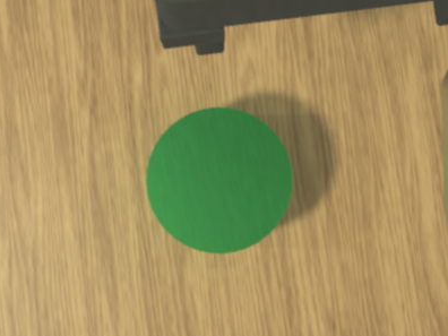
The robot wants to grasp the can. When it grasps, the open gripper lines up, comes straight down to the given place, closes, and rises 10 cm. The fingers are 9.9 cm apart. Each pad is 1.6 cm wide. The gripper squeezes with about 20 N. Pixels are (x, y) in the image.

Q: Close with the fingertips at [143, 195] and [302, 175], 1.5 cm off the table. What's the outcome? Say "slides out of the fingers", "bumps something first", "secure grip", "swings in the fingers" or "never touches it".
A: secure grip
